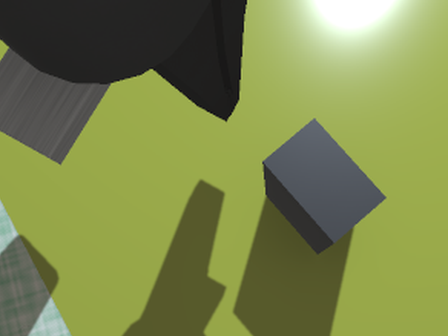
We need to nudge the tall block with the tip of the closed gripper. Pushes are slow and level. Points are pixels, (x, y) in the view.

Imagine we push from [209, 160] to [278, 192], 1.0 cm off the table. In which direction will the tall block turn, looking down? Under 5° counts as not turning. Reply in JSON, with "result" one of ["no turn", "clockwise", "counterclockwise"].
{"result": "no turn"}
